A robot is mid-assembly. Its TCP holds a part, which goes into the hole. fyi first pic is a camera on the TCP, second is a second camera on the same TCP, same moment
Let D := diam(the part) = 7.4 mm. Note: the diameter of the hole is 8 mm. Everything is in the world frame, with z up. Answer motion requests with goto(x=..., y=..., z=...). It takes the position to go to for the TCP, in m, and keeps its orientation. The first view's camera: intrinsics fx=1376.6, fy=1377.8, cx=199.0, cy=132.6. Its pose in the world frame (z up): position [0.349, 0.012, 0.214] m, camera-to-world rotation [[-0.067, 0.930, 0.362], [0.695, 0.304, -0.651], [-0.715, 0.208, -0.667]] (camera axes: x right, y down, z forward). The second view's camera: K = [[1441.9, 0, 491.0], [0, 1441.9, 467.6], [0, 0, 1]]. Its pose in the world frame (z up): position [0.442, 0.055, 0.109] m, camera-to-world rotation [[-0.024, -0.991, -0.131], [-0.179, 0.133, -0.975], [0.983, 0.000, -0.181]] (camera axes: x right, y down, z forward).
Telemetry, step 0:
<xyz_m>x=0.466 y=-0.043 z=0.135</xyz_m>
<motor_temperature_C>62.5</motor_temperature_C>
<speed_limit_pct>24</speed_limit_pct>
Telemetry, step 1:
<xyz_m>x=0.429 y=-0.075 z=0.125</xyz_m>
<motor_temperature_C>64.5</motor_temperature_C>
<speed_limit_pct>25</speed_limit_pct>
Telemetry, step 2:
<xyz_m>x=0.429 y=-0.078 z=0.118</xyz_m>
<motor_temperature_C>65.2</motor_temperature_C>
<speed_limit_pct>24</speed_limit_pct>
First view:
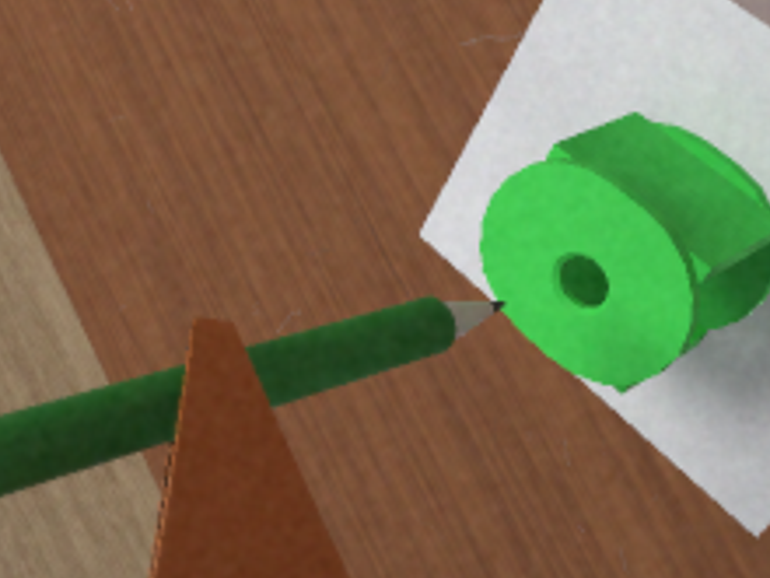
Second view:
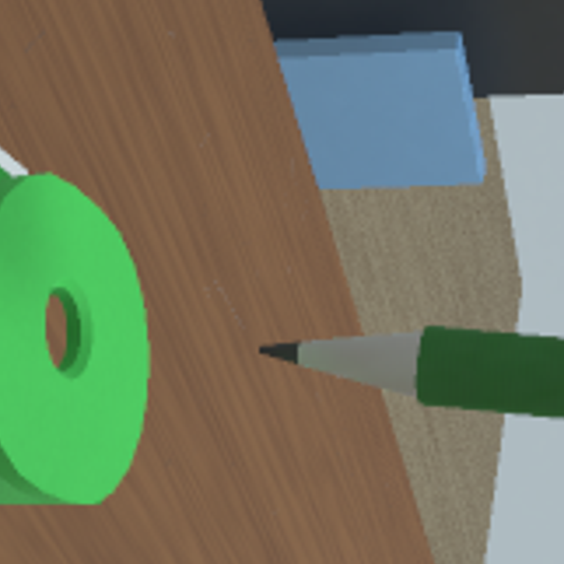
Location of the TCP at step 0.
x=0.466 y=-0.043 z=0.135

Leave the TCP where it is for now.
goto(x=0.429, y=-0.078, z=0.118)
